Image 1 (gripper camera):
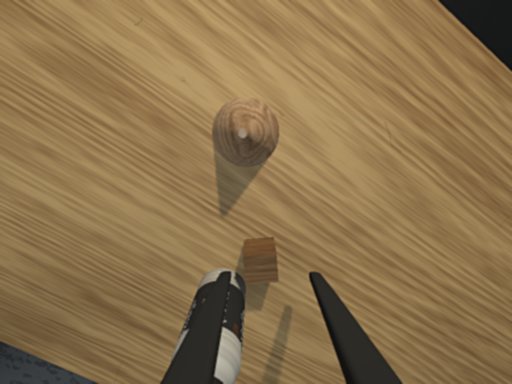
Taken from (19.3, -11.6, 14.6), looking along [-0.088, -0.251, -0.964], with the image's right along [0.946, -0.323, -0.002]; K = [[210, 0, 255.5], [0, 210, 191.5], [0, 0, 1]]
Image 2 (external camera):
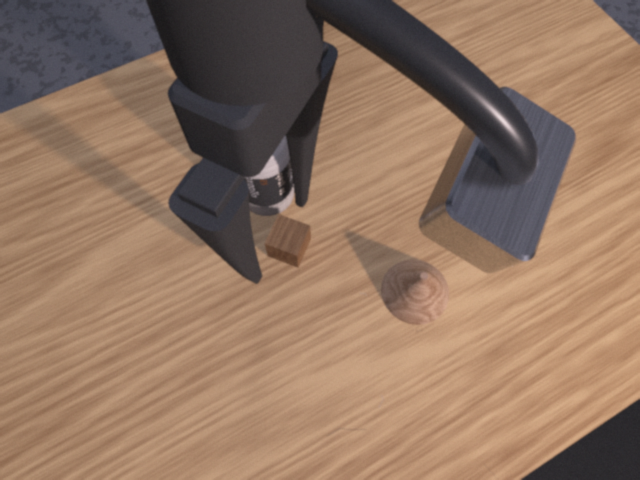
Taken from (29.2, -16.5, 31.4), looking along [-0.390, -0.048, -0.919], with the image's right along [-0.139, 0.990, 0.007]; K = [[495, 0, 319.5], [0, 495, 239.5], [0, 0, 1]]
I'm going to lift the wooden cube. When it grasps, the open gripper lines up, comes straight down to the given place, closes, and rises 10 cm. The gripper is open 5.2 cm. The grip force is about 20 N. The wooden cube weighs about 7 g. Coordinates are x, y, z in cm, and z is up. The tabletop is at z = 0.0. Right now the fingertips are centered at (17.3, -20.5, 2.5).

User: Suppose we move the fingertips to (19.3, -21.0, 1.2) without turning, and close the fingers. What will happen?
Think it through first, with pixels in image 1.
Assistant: Open fingertips: (262, 260) and (333, 261)
Their height above the table: 1.2 cm
Way in: a finger hits the wooden cube at (254, 267).
Answer: A finger hits the wooden cube on the way in.

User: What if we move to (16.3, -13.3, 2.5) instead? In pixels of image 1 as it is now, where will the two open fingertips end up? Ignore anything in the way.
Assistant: (173, 178) and (261, 179)

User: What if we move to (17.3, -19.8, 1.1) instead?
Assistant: (230, 254) and (301, 254)
